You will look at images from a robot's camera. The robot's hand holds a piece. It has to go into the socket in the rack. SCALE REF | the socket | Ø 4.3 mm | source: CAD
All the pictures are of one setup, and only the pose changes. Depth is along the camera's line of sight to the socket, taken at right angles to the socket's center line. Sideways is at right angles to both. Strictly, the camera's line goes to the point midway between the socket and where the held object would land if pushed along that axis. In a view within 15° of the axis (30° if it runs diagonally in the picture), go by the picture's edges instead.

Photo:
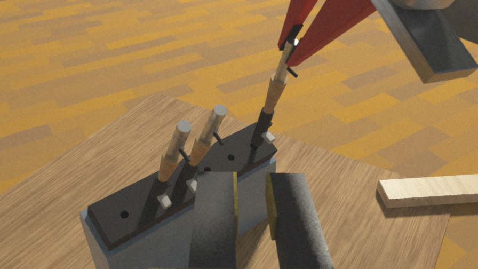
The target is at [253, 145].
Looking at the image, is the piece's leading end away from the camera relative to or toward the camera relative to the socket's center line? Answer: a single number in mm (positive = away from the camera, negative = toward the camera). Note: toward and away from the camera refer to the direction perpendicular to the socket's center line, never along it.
-1
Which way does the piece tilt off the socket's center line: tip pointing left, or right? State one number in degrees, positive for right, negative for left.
11
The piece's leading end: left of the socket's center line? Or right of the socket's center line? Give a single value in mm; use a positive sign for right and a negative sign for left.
2
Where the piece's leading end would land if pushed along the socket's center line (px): [254, 148]
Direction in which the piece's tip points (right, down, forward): [-0.19, 0.63, 0.75]

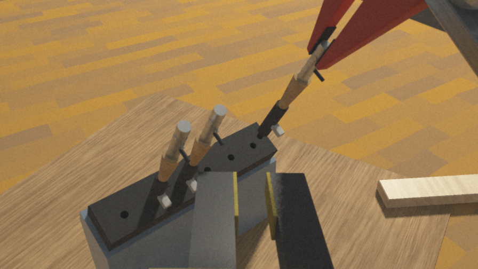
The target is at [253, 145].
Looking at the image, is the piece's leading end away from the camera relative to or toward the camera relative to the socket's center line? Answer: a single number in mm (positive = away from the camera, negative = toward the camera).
0
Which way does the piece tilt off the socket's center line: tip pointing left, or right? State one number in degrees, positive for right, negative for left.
0
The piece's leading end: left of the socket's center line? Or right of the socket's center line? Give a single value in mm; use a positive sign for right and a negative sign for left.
0
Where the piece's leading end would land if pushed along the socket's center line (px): [253, 145]
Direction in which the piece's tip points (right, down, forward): [-0.31, 0.49, 0.82]

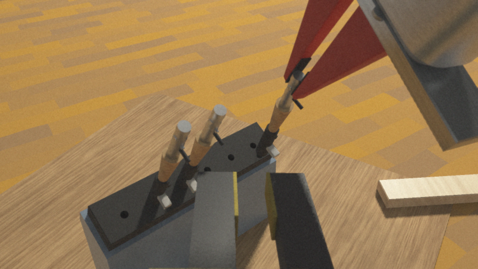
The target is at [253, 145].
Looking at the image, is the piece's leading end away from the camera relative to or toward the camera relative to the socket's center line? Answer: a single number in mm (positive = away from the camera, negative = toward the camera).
-5
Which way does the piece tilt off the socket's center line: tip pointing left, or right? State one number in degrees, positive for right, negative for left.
6
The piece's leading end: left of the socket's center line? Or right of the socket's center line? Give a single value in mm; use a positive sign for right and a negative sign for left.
7
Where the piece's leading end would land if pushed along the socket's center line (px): [258, 157]
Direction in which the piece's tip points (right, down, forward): [-0.17, 0.47, 0.87]

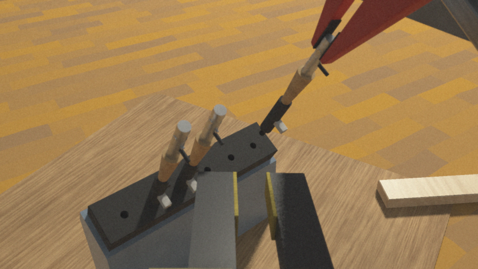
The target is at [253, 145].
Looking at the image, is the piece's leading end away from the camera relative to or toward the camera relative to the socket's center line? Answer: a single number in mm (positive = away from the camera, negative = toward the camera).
0
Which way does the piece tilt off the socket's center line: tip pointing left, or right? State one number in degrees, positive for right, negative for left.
0
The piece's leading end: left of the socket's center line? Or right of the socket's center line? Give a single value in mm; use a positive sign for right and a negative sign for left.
0
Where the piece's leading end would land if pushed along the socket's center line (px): [252, 145]
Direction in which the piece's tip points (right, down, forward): [-0.31, 0.49, 0.81]

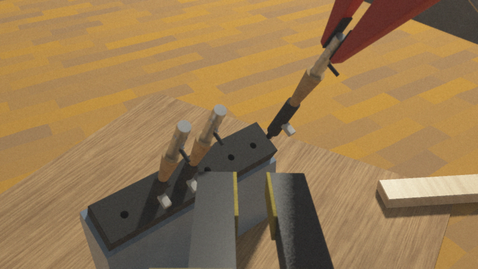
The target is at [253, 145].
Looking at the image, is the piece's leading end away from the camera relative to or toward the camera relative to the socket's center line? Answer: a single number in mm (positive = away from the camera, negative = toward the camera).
-3
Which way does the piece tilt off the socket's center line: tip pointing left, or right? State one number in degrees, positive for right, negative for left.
1
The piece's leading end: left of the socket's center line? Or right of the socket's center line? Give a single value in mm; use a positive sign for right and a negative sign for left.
4
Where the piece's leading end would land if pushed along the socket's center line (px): [256, 153]
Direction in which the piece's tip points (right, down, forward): [-0.31, 0.50, 0.81]

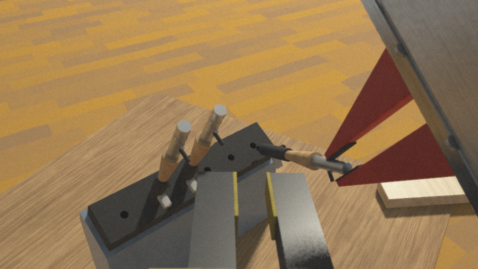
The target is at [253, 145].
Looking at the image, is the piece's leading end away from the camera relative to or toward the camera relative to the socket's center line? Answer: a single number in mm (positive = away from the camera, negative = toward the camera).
-1
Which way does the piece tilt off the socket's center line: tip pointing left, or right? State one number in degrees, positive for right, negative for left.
-25
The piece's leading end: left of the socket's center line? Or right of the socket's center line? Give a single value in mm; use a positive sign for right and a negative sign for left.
4
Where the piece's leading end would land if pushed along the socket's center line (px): [257, 150]
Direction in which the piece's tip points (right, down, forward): [-0.42, -0.08, 0.90]

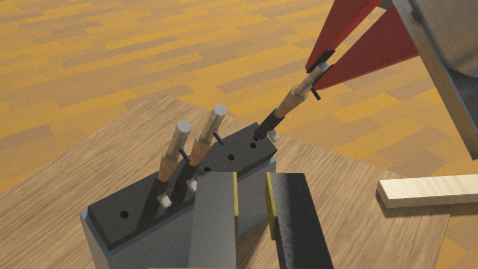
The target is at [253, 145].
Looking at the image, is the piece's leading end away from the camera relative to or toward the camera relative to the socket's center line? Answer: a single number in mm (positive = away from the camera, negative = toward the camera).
1
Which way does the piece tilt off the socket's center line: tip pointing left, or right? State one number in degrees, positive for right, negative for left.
-4
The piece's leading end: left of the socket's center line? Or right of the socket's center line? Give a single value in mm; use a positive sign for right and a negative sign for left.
-1
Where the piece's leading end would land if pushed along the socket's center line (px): [251, 143]
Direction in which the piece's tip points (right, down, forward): [-0.33, 0.38, 0.86]

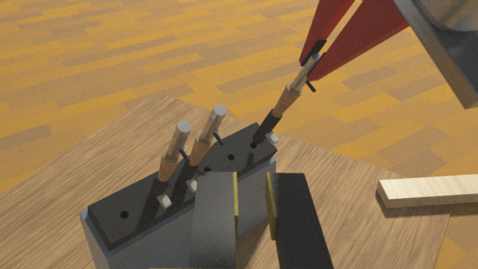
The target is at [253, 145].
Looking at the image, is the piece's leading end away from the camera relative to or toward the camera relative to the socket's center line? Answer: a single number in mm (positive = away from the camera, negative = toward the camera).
0
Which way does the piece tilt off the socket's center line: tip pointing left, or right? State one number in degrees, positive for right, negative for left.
0
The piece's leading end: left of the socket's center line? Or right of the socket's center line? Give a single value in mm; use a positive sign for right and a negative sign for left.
0
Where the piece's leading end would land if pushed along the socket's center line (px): [253, 145]
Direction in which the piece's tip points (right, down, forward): [-0.31, 0.49, 0.82]
